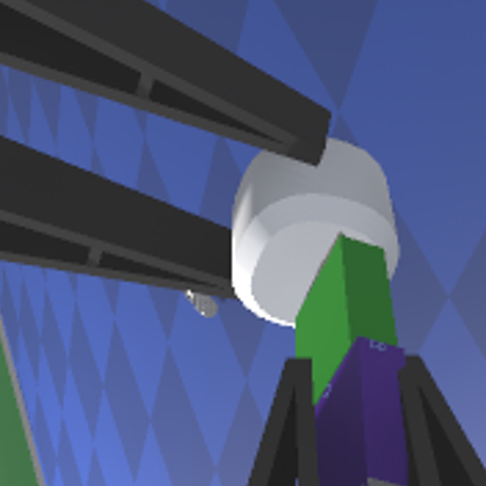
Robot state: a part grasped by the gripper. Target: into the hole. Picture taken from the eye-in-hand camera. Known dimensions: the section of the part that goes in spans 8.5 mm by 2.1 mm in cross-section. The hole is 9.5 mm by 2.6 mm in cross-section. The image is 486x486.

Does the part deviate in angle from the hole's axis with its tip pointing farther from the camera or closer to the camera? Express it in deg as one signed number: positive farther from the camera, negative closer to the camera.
-0.8
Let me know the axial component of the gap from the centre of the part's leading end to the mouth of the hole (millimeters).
2.7 mm
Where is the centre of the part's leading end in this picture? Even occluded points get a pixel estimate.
x=335, y=251
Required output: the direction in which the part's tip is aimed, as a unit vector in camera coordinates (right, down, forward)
[0.02, -0.62, 0.78]
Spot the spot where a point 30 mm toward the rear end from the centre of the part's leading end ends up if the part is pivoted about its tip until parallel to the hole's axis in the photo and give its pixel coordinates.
x=356, y=440
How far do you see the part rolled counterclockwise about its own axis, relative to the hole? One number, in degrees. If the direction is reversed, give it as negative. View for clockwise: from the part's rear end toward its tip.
-2.4
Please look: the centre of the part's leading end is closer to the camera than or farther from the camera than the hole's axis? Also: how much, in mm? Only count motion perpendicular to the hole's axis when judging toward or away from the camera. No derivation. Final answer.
closer, 7.9 mm
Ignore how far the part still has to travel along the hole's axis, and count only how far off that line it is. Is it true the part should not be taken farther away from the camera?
No
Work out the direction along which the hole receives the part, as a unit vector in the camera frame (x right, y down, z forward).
[0.00, -0.61, 0.79]
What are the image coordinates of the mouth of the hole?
x=320, y=289
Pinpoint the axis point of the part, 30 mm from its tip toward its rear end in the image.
x=351, y=443
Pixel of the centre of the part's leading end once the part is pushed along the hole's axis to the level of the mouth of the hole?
x=333, y=237
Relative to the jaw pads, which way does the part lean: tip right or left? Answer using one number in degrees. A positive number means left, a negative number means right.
0.0
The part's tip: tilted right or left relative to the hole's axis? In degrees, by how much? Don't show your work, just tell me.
right, 1.0°
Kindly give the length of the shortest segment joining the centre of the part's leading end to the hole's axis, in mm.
8.3 mm
